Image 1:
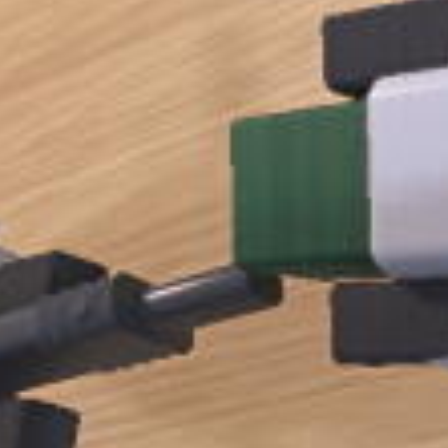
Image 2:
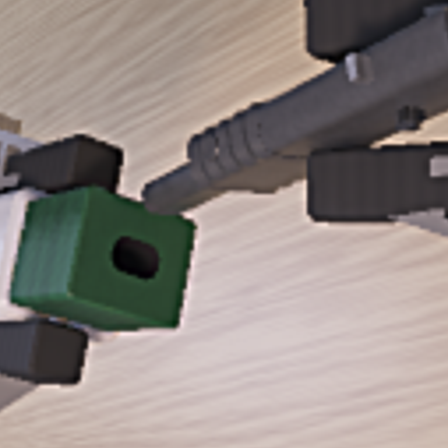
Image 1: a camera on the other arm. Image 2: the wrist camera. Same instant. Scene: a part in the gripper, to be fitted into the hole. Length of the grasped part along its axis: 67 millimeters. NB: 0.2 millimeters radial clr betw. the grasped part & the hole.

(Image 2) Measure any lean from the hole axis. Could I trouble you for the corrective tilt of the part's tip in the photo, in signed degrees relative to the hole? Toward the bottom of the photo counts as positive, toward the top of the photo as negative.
-9°
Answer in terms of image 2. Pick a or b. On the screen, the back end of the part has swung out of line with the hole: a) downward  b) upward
b
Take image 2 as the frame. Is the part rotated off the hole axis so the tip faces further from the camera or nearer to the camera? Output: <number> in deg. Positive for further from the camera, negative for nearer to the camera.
-3
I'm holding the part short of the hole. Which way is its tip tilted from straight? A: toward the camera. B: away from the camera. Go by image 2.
A
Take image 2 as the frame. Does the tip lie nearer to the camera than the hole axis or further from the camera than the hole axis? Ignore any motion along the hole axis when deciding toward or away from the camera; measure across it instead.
Further
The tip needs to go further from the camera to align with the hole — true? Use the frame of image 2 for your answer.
No
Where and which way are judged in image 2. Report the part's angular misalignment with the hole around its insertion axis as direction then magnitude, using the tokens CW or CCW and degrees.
CCW 13
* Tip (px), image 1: [265, 282]
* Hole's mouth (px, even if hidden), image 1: [279, 203]
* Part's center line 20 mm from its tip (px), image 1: [107, 326]
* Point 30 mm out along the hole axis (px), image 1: [48, 231]
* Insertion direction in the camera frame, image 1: [0.68, 0.00, -0.73]
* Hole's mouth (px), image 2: [135, 258]
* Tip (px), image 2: [162, 199]
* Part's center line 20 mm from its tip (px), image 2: [271, 146]
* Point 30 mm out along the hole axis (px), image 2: [303, 236]
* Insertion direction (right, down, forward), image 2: [-0.44, 0.06, 0.90]
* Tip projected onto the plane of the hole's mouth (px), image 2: [151, 201]
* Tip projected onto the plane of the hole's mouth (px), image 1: [285, 280]
